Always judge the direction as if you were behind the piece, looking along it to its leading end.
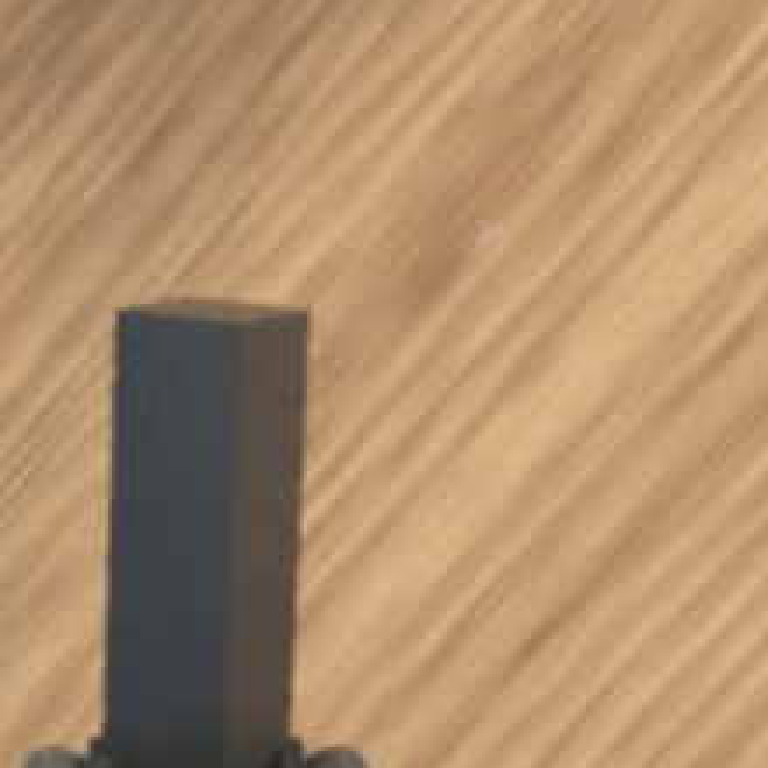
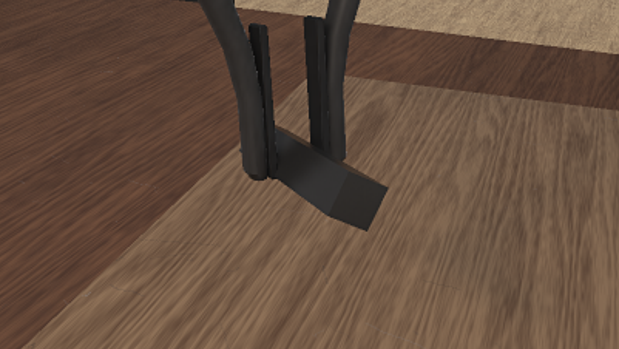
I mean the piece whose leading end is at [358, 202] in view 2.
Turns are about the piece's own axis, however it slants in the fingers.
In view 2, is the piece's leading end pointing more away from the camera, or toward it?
toward

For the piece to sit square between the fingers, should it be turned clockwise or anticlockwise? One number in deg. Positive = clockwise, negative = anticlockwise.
30

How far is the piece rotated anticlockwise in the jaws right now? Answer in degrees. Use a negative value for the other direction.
30
